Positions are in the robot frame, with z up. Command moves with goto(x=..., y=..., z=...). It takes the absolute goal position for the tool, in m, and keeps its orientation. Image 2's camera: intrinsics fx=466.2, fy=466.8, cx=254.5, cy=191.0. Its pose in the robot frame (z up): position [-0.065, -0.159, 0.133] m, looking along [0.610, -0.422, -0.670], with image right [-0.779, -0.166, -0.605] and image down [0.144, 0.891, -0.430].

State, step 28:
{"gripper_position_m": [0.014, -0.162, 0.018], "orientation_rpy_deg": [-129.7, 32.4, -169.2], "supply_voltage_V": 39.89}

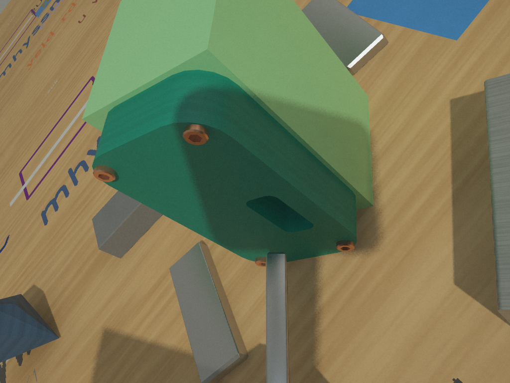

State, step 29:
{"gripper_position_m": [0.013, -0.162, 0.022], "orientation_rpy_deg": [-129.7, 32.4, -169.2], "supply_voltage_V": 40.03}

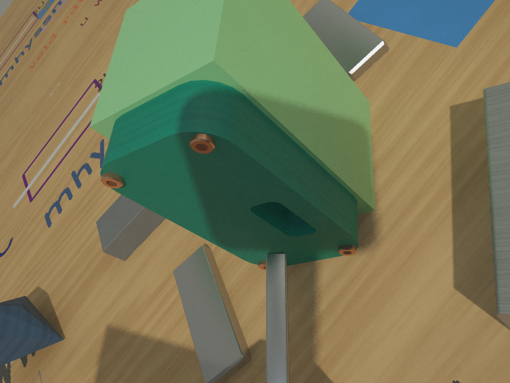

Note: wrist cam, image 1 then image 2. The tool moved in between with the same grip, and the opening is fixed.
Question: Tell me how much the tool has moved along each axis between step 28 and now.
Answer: [-0.001, 0.000, 0.004]

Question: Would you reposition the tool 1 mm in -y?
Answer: goto(x=0.013, y=-0.163, z=0.022)
